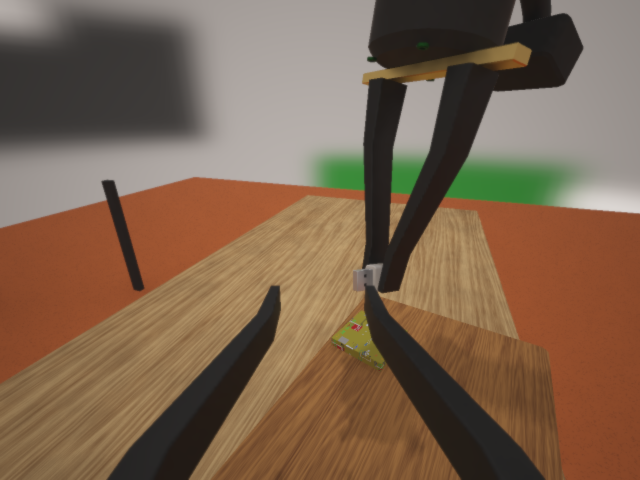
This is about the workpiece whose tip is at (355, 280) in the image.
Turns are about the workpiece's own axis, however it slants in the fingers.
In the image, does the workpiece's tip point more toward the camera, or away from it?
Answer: Toward
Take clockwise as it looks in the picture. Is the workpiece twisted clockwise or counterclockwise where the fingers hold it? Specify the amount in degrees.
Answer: Counterclockwise, 17 degrees
